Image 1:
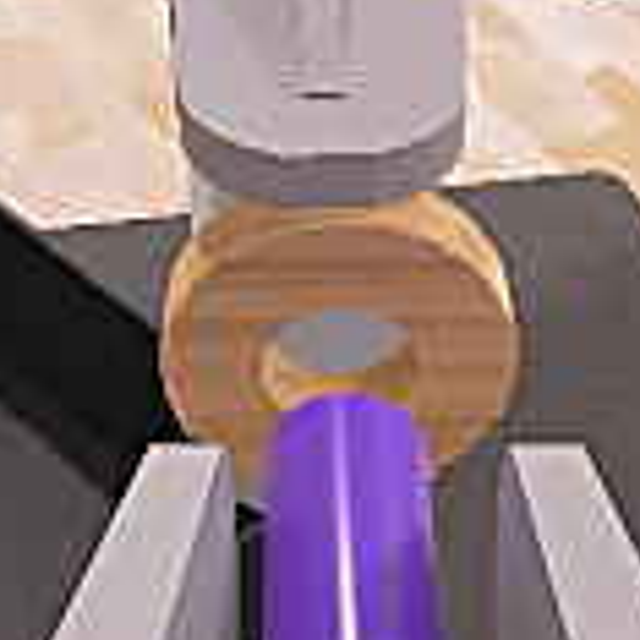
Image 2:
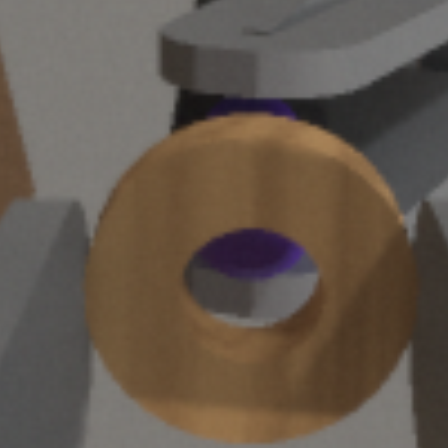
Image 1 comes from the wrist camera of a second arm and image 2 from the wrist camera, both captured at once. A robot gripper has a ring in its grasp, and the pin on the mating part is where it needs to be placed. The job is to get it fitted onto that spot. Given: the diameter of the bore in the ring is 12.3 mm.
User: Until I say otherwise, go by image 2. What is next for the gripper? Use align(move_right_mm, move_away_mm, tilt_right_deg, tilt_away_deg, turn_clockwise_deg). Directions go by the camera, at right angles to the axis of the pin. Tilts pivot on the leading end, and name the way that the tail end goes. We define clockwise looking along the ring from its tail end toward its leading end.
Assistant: align(0.0, 0.0, 0, 0, 0)
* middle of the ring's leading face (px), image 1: (340, 370)
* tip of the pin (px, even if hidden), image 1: (343, 435)
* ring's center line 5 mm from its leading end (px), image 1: (338, 330)
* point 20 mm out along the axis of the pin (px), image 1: (335, 275)
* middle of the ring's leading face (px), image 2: (251, 264)
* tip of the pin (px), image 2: (251, 232)
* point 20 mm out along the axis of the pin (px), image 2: (251, 327)
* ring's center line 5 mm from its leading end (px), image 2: (251, 287)
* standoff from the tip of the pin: 7.6 mm
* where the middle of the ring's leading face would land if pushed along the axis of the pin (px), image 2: (251, 232)
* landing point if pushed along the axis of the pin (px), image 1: (343, 435)
